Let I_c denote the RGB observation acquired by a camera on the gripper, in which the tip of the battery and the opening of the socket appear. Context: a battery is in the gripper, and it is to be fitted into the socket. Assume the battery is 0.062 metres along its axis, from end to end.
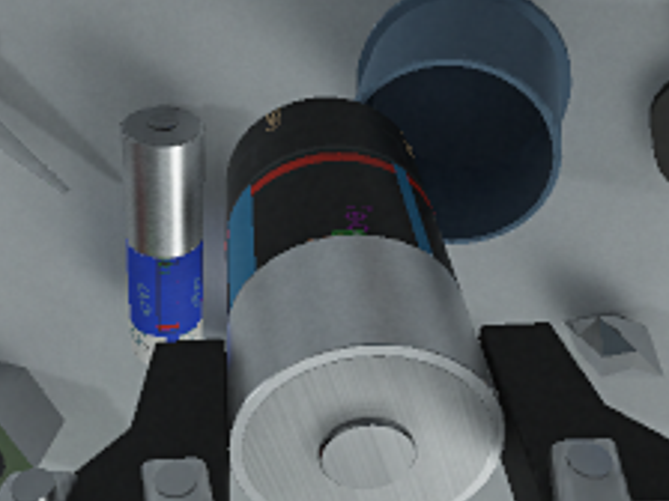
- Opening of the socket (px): [447, 157]
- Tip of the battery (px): [320, 181]
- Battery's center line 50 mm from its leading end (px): [355, 384]
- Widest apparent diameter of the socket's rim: 204 px
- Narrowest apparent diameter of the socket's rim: 173 px
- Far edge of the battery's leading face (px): [303, 256]
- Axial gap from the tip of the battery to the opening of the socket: 8.6 mm
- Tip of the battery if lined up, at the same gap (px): [443, 182]
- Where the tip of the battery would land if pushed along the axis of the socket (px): [329, 156]
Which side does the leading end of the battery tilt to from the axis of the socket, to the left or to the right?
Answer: Left
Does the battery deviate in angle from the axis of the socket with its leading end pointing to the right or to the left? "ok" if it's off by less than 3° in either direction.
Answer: Left
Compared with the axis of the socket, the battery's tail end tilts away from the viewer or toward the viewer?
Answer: Toward
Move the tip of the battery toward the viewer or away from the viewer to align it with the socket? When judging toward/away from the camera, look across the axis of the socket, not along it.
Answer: Toward
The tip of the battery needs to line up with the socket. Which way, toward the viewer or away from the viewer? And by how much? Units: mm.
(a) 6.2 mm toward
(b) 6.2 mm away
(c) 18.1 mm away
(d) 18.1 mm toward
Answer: a
